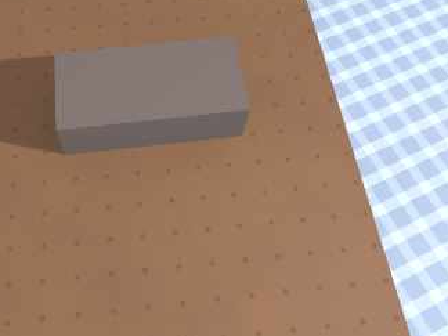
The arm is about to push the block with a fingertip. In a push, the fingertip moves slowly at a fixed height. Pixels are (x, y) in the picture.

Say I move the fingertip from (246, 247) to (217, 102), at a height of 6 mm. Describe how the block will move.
It slides, and turns counterclockwise by about 30° (seen from above).
